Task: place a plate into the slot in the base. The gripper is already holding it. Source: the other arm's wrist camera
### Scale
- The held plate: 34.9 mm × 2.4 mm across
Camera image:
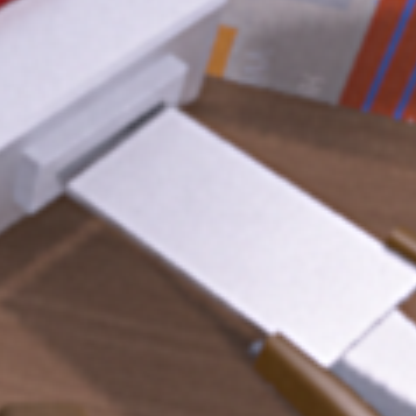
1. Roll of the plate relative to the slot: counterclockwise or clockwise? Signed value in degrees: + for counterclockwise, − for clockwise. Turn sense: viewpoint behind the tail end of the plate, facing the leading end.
2
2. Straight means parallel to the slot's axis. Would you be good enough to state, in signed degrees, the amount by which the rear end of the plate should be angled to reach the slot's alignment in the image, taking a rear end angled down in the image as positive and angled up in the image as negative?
+2°
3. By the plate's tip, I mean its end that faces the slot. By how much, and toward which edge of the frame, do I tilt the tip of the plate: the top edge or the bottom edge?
2° toward the top edge
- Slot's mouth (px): (111, 139)
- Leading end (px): (119, 148)
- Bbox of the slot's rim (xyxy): [54, 98, 165, 182]
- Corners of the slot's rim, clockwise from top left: (57, 172), (165, 98), (162, 108), (54, 182)
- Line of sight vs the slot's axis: 68°
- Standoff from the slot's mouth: 2.3 mm
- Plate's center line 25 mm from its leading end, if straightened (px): (208, 214)
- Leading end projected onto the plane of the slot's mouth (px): (111, 142)
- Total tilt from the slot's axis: 2°
